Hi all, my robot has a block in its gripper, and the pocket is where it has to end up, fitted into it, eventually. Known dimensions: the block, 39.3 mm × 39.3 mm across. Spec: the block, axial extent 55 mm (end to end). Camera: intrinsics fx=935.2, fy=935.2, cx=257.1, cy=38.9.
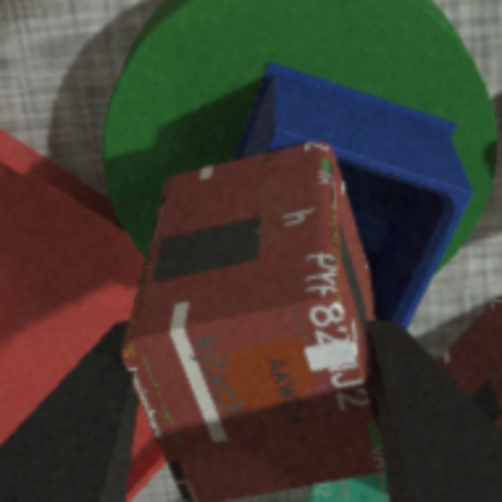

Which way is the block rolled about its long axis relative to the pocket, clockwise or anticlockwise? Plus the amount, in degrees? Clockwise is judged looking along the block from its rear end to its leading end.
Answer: 35.7° anticlockwise
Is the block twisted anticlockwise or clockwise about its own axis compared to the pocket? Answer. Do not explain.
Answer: anticlockwise
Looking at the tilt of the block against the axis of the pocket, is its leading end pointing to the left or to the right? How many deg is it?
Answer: 2.0° right
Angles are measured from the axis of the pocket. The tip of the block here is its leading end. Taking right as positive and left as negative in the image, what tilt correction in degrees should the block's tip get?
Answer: -2.0°
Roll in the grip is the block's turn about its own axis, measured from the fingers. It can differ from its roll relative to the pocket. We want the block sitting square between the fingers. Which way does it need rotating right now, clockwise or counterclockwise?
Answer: It needs rotating clockwise, by 16.4°.
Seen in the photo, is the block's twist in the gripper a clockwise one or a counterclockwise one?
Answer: It's a counterclockwise twist.
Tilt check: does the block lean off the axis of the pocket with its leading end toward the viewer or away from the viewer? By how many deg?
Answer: 2.3° toward
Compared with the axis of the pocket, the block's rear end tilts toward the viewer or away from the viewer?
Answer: away
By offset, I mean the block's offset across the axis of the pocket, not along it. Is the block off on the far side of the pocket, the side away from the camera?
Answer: No
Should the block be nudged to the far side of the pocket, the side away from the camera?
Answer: Yes
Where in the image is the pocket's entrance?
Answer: (337, 248)
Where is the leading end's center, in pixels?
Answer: (268, 230)
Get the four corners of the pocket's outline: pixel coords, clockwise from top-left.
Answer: (285, 148), (451, 202), (385, 340), (228, 292)
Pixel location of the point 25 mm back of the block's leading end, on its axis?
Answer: (264, 299)
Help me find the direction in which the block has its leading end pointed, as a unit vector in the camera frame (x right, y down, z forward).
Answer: [0.04, -0.37, 0.93]
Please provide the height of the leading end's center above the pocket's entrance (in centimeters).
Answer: 0.15
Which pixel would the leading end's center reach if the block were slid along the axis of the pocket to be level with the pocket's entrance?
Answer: (268, 227)
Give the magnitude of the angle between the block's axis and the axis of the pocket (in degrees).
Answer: 3.0
